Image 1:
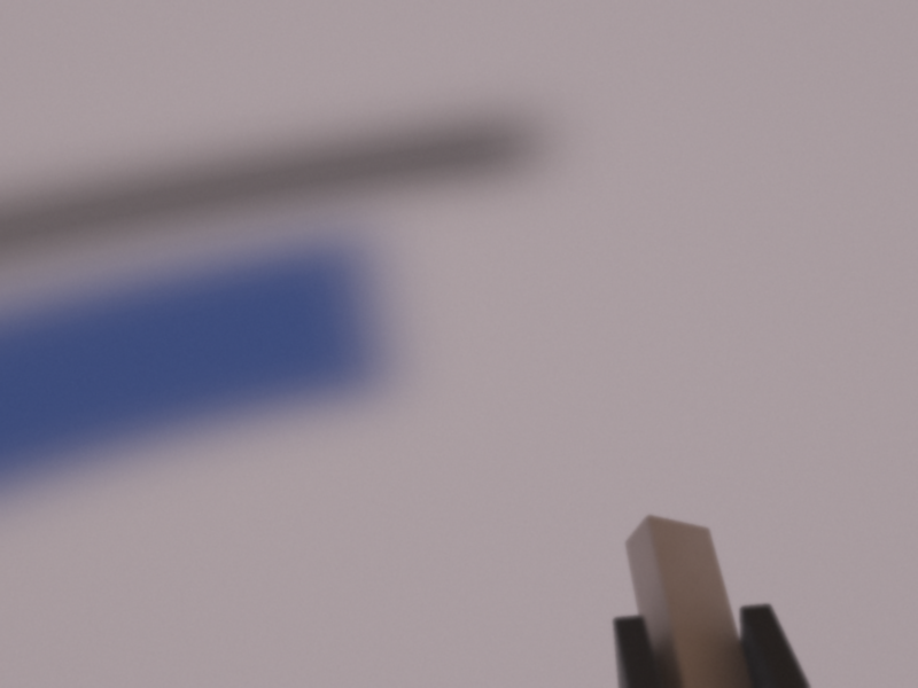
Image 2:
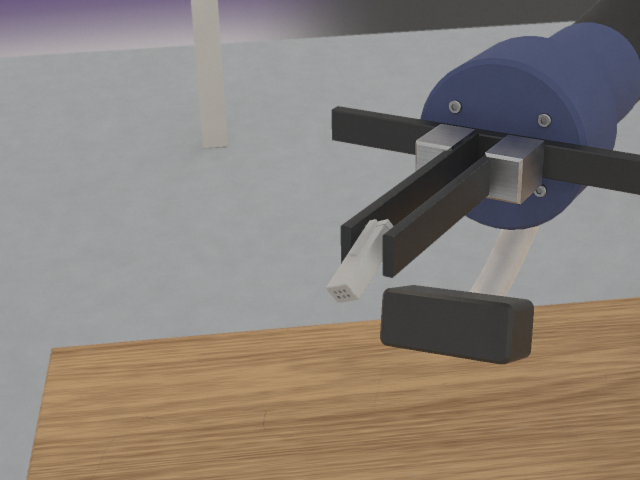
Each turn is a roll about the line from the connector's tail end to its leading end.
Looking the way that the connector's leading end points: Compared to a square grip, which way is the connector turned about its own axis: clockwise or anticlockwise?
Clockwise
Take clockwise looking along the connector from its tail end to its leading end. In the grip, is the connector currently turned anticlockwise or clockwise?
Clockwise
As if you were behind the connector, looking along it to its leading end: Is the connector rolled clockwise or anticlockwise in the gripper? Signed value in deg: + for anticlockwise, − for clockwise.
-28
